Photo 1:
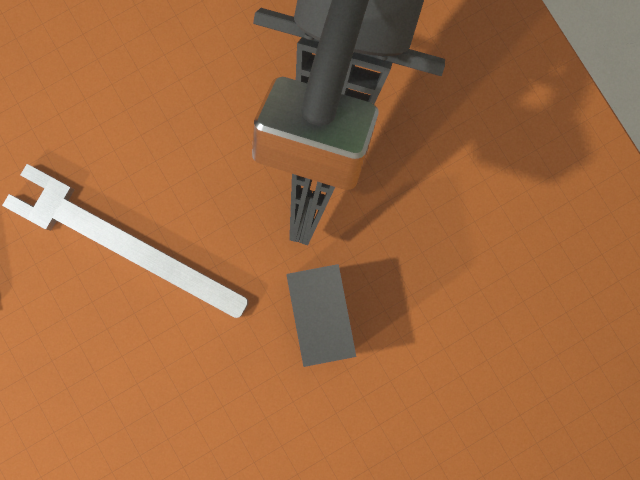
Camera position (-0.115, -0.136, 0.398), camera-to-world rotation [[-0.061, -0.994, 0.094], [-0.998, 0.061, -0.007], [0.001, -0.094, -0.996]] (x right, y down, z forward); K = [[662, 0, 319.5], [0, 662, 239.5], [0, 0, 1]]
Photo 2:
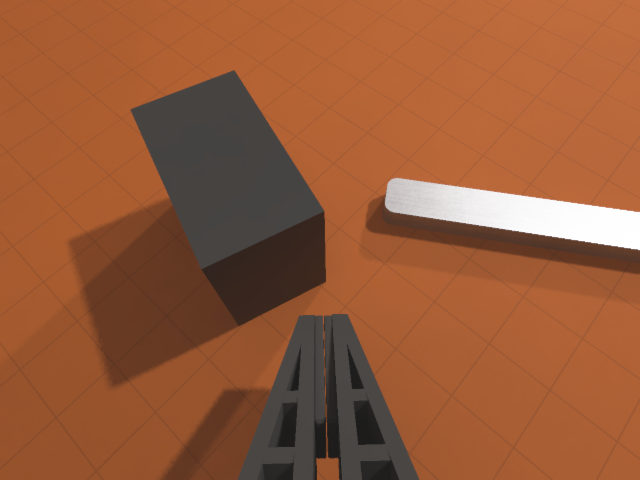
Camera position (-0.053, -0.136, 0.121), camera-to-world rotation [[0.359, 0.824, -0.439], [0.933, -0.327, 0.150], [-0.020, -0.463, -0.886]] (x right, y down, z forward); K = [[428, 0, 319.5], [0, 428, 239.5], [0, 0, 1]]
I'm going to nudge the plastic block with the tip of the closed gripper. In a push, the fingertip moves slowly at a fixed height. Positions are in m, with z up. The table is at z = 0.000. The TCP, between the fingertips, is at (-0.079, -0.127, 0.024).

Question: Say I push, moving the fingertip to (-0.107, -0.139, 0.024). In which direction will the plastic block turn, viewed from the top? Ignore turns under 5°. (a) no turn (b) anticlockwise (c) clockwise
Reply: c

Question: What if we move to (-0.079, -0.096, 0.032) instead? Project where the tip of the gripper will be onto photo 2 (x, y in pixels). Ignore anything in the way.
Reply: (455, 271)

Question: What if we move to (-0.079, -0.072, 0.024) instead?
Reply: (532, 250)
